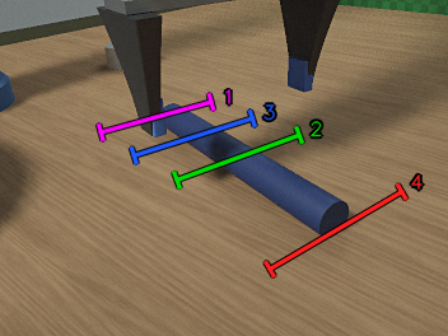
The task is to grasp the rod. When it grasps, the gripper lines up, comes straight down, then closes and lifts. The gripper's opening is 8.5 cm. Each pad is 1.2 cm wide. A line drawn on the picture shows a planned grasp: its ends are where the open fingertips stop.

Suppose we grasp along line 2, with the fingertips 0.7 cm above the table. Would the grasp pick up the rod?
Yes.
